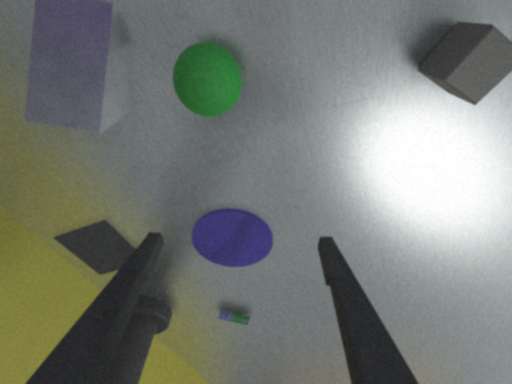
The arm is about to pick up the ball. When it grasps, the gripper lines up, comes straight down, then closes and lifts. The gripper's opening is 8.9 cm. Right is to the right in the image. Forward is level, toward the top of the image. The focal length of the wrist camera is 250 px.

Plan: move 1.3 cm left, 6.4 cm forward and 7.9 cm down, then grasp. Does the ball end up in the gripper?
Yes.

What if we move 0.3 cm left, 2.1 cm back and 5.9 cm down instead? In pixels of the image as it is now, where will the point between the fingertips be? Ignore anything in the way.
[243, 203]

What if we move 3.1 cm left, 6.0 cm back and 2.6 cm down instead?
[207, 266]
